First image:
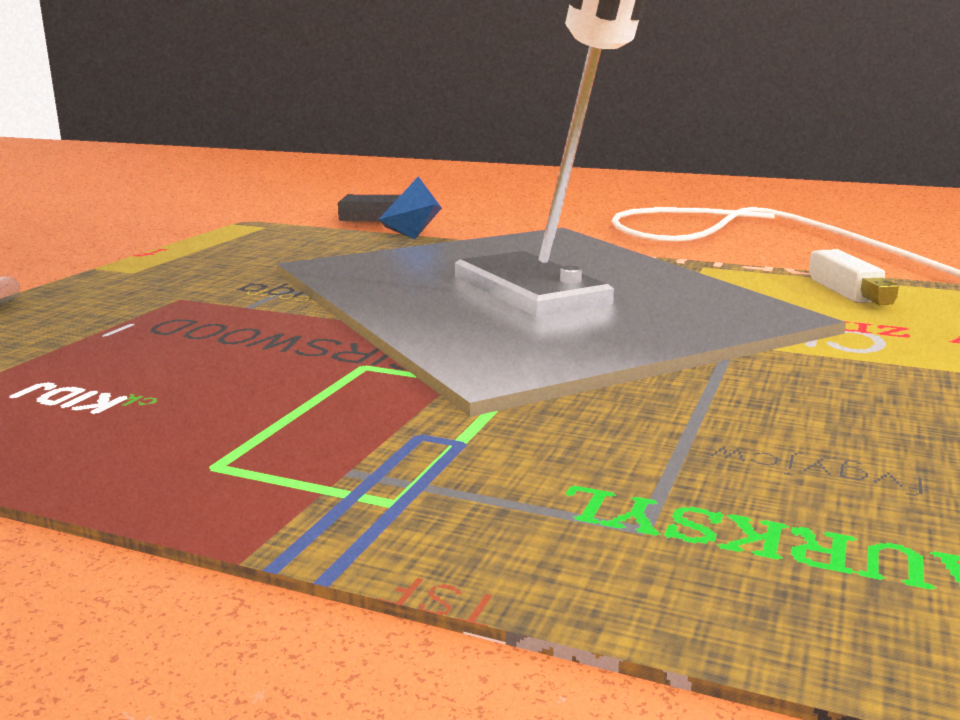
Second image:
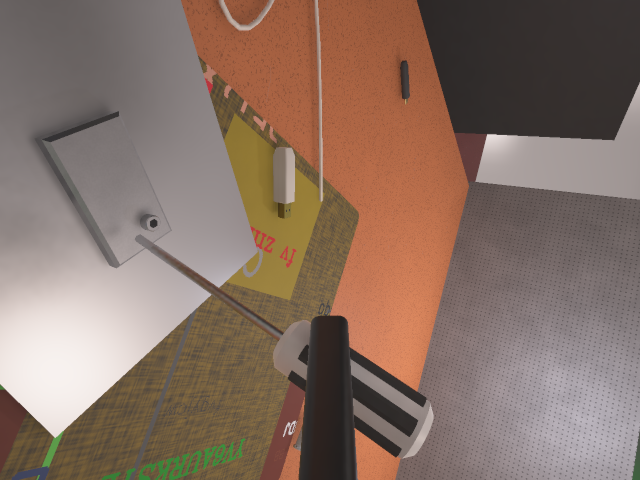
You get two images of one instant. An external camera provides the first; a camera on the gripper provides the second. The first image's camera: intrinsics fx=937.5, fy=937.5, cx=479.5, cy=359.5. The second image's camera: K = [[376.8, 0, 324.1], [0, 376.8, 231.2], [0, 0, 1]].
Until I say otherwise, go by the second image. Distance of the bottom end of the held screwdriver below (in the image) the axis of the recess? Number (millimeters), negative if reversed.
8.3
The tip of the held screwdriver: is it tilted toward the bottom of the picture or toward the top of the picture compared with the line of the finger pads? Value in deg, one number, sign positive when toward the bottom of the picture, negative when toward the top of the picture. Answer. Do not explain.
-21
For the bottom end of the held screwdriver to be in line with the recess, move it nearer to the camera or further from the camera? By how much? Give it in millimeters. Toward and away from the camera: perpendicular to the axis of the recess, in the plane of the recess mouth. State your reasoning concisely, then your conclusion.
The second image: tip at (137, 237), recess at (153, 223)
The first image: tip at (543, 260), recess at (571, 268)
Let g be the gap along the axis, d the offset away from the second image's camera, and s the offset downward in the second image
s ≈ 8.3 mm
In the second image it looks -4.4 mm out along the axis: 0.59 g + 0.81 d - 0.03 s = -4.4
In the first image it looks 2.6 mm out along the axis: 0.97 g - 0.06 d - 0.24 s = 2.6
Solving: g = 4.2 mm, d = -8.2 mm
So: 8.2 mm further
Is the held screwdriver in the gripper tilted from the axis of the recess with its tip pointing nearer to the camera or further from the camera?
nearer
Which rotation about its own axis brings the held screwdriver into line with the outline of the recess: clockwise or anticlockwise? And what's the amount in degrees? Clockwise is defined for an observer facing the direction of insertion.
Can't tell exactly from this view: somewhere between 1° anticlockwise and 30° anticlockwise. A closer look or another angle would help.
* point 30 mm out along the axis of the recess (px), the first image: (573, 186)
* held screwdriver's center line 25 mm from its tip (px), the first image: (558, 200)
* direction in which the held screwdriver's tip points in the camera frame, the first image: [-0.16, 0.76, 0.63]
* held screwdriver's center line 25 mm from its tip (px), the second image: (178, 265)
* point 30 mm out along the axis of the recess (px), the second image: (196, 235)
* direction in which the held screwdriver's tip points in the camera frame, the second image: [-0.83, -0.48, 0.27]
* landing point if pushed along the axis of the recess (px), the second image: (132, 235)
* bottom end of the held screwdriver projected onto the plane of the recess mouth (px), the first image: (543, 271)
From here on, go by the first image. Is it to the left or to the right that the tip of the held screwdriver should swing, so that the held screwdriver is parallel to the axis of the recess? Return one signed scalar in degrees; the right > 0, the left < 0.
11
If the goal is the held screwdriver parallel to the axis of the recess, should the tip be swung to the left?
no
